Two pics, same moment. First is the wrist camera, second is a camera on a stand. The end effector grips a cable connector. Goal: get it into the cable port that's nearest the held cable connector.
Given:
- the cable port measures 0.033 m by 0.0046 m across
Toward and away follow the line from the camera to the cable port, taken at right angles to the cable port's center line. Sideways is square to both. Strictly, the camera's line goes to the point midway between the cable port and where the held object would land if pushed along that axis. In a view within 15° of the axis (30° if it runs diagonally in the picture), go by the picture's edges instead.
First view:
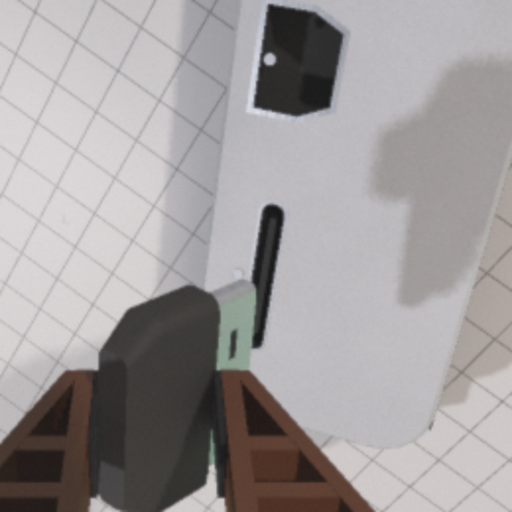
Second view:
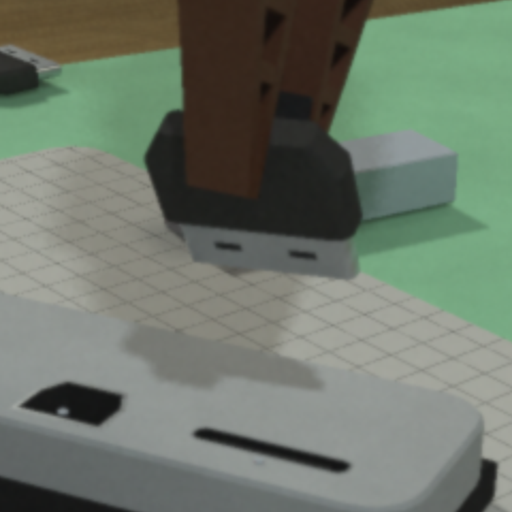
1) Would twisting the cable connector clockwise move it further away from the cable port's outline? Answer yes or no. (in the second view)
No
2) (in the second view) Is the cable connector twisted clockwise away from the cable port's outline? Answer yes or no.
No
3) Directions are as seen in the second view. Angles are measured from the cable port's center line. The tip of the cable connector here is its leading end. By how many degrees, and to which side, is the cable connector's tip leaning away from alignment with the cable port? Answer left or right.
11 degrees, right
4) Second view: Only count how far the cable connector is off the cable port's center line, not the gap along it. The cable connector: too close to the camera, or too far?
Too far
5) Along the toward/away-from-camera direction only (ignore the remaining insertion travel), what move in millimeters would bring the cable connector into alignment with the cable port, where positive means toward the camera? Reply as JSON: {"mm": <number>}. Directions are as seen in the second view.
{"mm": 5.7}
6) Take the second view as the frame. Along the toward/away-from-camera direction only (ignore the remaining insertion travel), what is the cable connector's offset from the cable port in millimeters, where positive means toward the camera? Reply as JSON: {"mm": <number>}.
{"mm": -5.7}
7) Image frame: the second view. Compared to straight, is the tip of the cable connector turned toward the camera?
No
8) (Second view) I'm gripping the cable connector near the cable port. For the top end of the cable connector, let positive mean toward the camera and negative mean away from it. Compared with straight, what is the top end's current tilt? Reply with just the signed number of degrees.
21
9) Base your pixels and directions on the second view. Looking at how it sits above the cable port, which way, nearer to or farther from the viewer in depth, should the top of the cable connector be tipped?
Away from the viewer
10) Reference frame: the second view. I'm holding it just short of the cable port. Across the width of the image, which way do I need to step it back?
To the left.
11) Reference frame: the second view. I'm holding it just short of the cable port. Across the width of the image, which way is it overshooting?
To the right.
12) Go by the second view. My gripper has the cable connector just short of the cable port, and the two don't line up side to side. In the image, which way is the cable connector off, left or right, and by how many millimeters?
Right, 1.2 mm
